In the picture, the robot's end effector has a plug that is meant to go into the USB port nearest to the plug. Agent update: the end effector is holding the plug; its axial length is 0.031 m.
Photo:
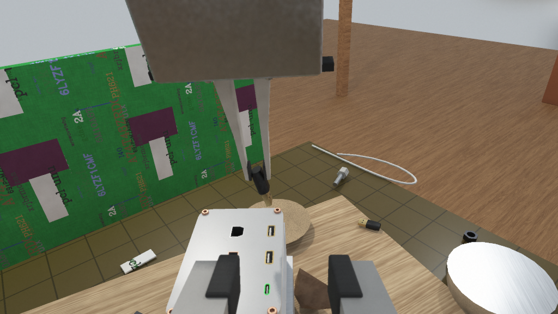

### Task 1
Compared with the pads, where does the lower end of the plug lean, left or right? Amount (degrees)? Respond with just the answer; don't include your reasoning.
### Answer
16 deg right
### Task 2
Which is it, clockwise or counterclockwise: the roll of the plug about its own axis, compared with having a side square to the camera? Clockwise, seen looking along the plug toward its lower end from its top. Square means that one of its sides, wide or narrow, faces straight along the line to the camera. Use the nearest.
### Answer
Clockwise
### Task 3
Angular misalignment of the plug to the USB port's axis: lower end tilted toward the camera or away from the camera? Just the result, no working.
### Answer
Toward
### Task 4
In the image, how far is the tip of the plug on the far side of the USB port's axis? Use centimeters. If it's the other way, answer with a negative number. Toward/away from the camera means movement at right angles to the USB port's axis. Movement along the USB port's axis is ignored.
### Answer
-0.1
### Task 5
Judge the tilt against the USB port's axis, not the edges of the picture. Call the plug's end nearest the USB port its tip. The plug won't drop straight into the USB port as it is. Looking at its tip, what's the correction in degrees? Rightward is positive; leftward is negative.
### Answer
-16°
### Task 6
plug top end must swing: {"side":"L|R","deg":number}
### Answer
{"side":"R","deg":16}
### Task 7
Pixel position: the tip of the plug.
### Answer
[269, 202]
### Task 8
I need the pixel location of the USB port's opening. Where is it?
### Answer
[271, 230]
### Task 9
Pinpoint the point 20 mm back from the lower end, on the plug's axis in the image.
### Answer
[261, 181]
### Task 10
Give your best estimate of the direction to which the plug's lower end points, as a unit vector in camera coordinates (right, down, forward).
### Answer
[0.32, 0.87, 0.37]
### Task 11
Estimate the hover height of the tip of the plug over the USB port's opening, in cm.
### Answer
3.1
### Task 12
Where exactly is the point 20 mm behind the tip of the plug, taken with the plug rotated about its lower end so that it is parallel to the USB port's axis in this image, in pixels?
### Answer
[268, 182]
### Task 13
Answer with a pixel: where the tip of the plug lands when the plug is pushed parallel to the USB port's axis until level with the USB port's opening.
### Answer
[271, 231]
